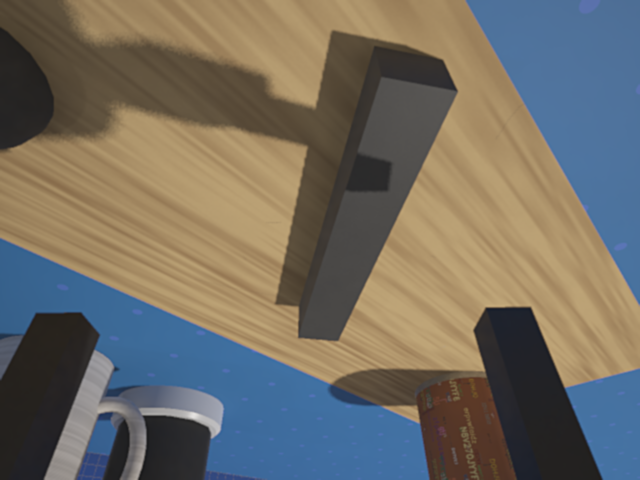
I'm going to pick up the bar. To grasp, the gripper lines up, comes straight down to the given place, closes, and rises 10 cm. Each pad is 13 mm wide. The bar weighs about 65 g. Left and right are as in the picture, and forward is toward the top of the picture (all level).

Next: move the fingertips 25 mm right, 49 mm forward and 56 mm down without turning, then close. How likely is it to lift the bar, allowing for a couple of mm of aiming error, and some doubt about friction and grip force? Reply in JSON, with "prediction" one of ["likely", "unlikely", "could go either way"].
{"prediction": "could go either way"}
